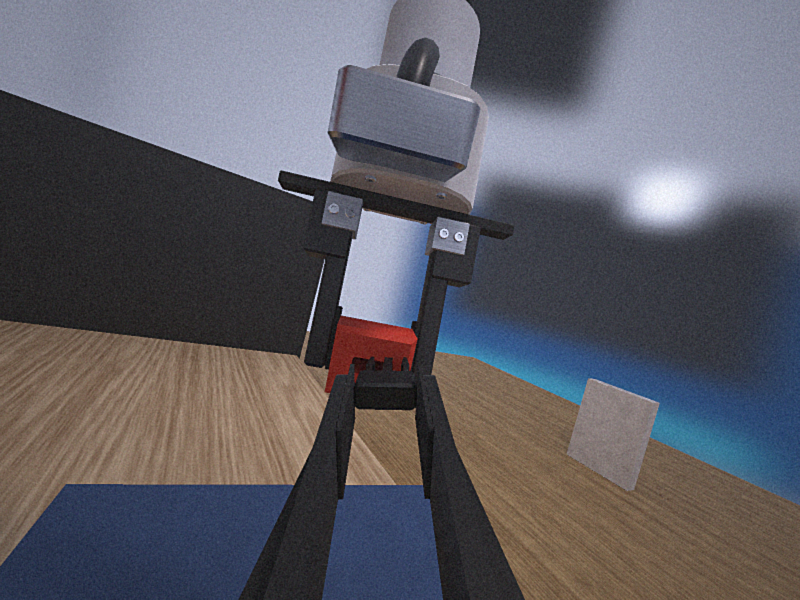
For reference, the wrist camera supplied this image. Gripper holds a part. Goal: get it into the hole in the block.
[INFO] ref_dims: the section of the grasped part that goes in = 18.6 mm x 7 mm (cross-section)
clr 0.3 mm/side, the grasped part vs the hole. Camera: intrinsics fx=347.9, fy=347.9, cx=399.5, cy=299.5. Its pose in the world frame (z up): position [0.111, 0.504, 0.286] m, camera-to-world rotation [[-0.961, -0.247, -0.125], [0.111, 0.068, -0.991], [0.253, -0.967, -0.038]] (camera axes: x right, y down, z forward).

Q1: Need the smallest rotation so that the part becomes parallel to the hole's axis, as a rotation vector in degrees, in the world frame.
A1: [1, 0, 5]
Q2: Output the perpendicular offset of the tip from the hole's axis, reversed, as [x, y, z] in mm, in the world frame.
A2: [6.7, -0.3, -3.9]
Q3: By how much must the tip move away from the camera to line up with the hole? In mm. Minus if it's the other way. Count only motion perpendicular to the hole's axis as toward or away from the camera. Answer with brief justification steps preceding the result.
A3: Tip at (388, 364), hole at (372, 368)
Gap along the axis ≈ 1.3 mm
Pushed straight in, it lands at (388, 363)
Its miss has a component of 2.8 px nearer to the camera
Scale that way ≈ 2.08 px/mm
Offset = 2.8 / 2.08 = 1.3 mm
Answer: 1.3
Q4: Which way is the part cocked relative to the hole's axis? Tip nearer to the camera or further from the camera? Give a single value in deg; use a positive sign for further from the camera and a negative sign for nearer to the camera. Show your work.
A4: If it were straight, the part would be seen about 19° from end-on
It's seen about 19° from end-on
Its tail end leans 19 - 19 = 0°
Answer: 0
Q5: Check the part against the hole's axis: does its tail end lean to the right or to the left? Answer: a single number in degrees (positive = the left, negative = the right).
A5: 5
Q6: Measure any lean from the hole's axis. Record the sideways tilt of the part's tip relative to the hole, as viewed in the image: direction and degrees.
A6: Right, 5°
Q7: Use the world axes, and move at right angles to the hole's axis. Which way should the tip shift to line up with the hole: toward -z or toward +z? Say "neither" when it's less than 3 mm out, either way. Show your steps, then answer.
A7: Move to the right ≈ -7.7 mm, along [-0.94, 0.03, 0.34]
Move further from the camera ≈ 1.3 mm, along [-0.34, -0.08, -0.94]
z: -7.7 × 0.34 + 1.3 × -0.94 = -3.8 mm
Answer: -z
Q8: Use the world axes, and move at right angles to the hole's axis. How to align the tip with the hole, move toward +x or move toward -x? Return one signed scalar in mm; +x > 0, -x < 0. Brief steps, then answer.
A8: Move to the right ≈ -7.7 mm, along [-0.94, 0.03, 0.34]
Move further from the camera ≈ 1.3 mm, along [-0.34, -0.08, -0.94]
x: -7.7 × -0.94 + 1.3 × -0.34 = 6.8 mm
Answer: 6.8
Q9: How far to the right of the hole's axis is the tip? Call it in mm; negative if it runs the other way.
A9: 7.7
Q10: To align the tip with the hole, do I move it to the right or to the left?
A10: left
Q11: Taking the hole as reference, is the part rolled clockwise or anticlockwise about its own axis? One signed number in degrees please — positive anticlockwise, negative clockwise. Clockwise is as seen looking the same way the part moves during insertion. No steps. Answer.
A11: 11
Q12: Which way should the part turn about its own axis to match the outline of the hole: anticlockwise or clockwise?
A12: clockwise
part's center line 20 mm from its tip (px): (386, 380)
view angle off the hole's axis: 20°
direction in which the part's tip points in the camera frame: [0.00, -0.14, 0.99]
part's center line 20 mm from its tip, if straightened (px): (391, 380)
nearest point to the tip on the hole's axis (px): (372, 368)
